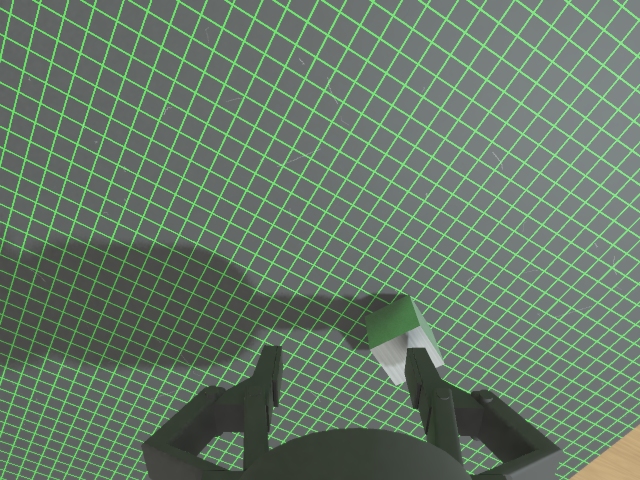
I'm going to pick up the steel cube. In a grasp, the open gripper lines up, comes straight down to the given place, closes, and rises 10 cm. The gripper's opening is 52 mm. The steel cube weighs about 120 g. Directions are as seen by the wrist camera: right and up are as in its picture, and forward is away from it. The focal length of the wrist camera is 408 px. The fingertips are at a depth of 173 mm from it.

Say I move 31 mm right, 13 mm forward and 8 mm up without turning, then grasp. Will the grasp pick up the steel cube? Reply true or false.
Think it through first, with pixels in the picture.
Open fingertips: (353, 331) and (467, 333)
Their height above the table: 16 mm
Way in: clear.
The fingers overlap it by 8 mm from their tips.
Width at the pads: 30 mm
Once gripped, the pads press on it about 15° from head-on.
Weight: about 120 g
Center of mass: (402, 339), 7 mm horizontally from the middle of where it's gripped
The pads can hold that.
Answer: true

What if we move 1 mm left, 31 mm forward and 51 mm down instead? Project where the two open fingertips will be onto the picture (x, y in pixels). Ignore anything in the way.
(286, 442) and (390, 444)

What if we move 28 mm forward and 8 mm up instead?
(287, 325) and (393, 327)

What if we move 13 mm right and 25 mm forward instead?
(314, 343) and (422, 344)
